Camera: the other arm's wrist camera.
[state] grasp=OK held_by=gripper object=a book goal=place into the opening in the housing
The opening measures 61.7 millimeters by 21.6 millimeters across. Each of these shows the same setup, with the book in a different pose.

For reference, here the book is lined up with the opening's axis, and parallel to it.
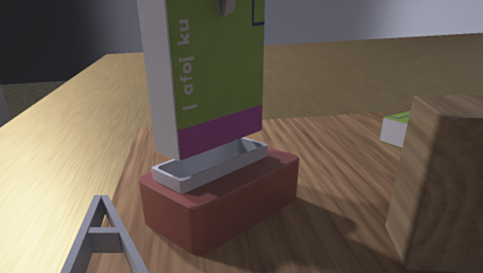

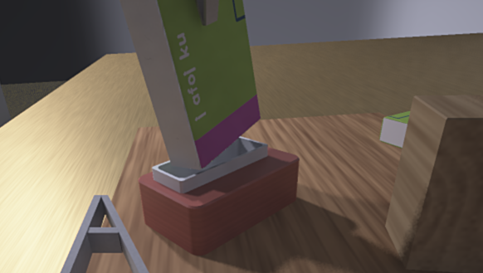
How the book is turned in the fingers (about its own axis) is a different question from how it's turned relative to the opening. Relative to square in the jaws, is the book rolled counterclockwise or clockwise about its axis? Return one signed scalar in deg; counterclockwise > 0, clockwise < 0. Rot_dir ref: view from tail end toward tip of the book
+22
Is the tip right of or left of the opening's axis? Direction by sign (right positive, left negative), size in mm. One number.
+3.7
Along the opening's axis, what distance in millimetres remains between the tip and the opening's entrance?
7.6 mm

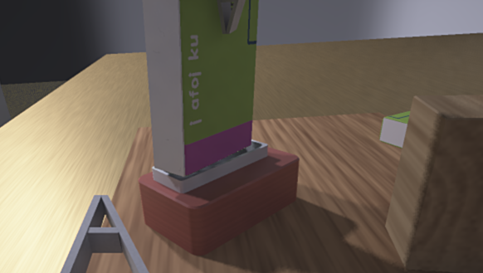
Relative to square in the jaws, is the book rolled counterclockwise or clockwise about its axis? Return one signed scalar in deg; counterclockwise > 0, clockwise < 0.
0
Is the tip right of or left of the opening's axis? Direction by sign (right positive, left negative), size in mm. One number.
-3.1
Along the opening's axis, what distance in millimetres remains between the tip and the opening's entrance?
2.1 mm
